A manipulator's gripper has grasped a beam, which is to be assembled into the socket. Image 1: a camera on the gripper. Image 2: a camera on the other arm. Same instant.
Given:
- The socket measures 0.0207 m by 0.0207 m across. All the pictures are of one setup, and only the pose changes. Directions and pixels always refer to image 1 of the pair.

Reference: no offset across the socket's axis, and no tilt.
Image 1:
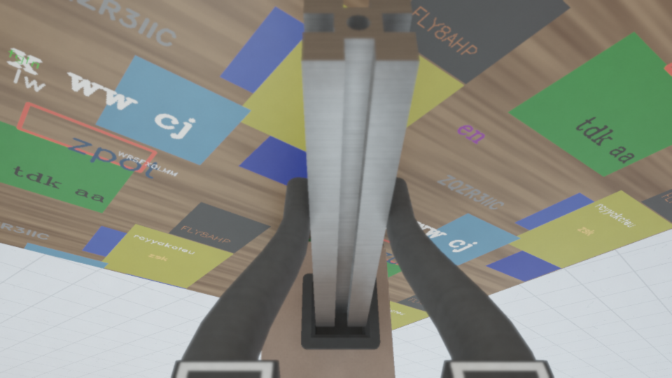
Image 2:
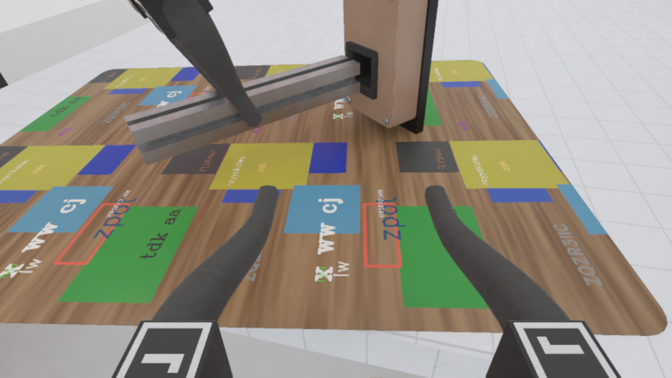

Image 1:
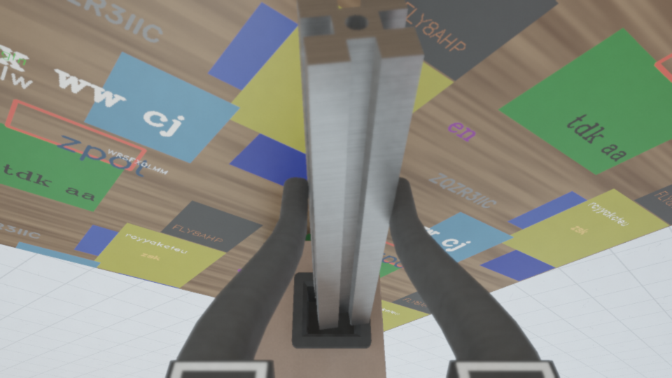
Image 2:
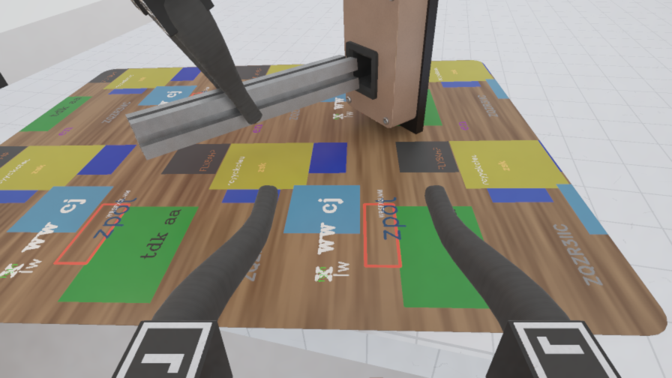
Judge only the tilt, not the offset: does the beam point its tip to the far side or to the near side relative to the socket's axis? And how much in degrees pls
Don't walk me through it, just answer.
0°
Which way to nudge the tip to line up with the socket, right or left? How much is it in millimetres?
Left, 3.7 mm
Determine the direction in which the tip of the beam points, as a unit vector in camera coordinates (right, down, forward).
[0.00, 0.56, 0.83]
